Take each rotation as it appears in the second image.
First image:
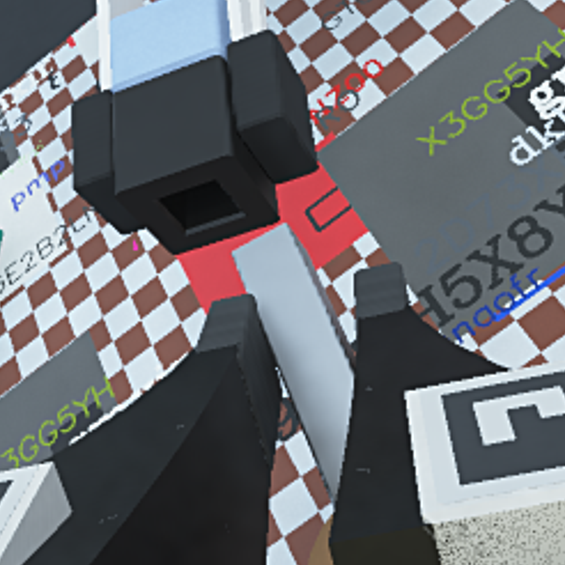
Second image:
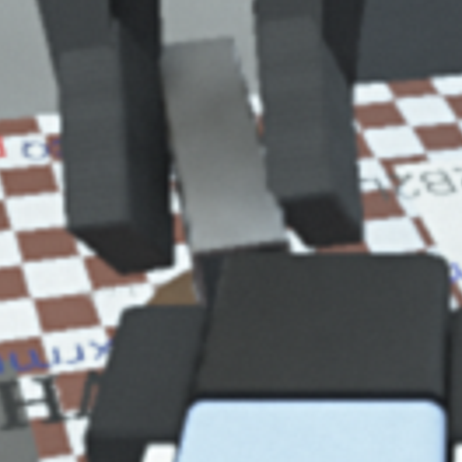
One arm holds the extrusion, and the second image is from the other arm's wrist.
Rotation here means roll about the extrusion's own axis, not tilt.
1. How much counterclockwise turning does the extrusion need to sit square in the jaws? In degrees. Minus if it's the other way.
+9

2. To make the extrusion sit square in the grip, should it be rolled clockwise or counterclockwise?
Counterclockwise
